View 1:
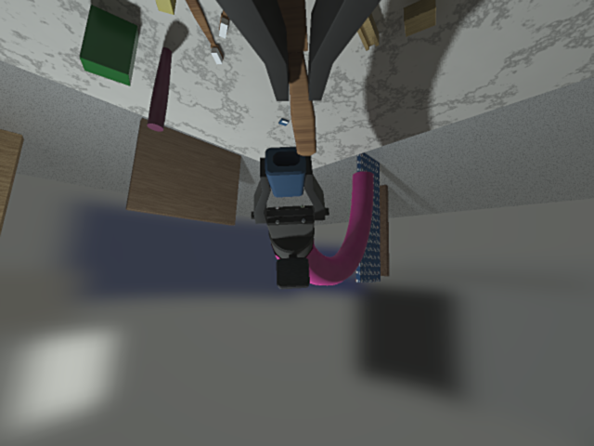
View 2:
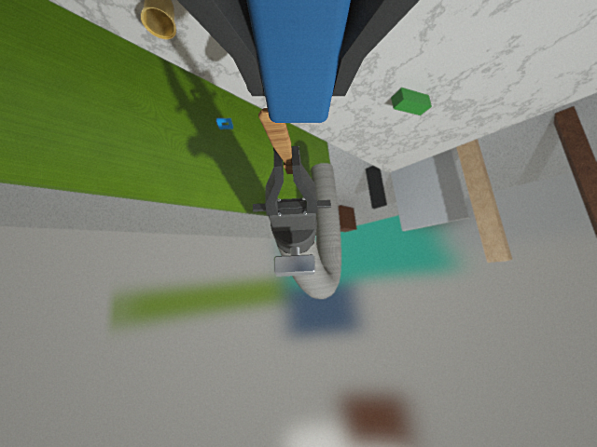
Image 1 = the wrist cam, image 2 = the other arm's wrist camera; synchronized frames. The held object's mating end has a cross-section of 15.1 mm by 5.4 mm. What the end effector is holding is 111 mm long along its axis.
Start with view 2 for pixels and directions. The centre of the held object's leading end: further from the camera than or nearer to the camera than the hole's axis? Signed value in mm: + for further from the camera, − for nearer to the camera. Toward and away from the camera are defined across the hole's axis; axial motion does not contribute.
2.3

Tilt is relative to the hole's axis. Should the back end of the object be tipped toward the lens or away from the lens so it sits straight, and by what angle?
Toward the lens, 4°

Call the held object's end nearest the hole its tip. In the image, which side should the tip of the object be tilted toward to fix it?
Right

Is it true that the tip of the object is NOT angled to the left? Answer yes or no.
no

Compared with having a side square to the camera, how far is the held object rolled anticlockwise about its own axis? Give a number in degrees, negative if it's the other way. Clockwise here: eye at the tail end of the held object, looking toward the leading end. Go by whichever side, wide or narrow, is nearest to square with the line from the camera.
17

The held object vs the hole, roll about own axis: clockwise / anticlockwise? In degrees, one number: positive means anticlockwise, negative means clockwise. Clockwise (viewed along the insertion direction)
-3

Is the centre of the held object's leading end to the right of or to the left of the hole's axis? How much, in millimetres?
Left, 16.6 mm

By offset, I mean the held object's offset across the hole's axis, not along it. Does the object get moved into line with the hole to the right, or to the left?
right

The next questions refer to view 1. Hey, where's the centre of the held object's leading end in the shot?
x=307, y=153

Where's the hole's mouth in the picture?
x=286, y=158

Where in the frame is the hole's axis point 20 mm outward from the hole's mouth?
x=285, y=146

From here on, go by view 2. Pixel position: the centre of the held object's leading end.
x=268, y=110

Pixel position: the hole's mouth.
x=296, y=104

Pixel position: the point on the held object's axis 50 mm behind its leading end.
x=282, y=147

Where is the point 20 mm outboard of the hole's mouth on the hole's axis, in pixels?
x=296, y=125

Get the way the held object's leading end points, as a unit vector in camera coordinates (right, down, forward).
[-0.10, -0.12, -0.99]

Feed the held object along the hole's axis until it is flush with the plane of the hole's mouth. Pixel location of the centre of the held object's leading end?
x=267, y=103

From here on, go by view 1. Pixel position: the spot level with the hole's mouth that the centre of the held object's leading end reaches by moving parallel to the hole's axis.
x=306, y=157

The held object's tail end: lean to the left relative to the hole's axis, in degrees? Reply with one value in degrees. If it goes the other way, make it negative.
6
